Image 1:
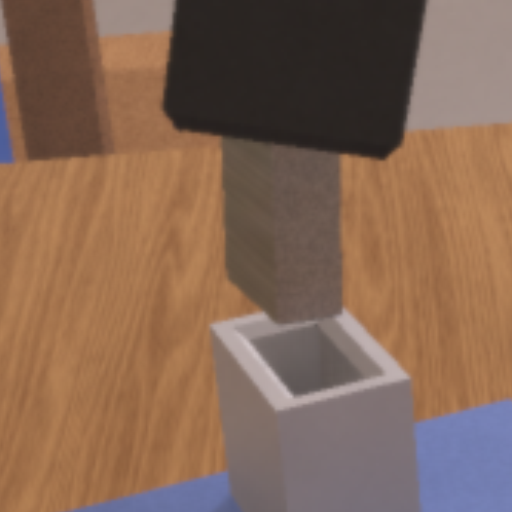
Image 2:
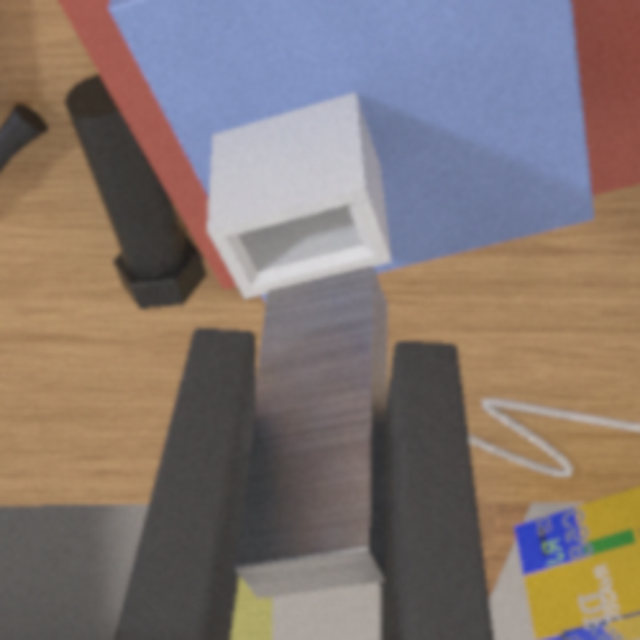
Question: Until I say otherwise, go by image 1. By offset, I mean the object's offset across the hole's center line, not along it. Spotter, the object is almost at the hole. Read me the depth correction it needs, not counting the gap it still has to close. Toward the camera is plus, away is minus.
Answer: -3 mm
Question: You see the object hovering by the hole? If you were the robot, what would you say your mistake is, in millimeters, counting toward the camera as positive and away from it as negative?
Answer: +3 mm
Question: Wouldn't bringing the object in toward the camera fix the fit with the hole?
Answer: No
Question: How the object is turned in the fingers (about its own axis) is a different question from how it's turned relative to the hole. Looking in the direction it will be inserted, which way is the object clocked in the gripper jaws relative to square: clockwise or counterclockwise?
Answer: Counterclockwise
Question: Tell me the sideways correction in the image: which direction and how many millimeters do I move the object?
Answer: Right, 2 mm
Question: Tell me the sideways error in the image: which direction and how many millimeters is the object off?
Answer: Left, 2 mm
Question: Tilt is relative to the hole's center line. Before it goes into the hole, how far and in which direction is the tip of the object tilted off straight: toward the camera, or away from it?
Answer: 4.5° toward the camera
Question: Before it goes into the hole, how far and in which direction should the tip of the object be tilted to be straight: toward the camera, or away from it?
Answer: 4.5° away from the camera
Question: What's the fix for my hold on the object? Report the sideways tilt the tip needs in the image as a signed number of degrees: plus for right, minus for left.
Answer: 4.1°
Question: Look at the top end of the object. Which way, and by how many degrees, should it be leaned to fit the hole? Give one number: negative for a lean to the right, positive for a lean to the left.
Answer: +4.1°
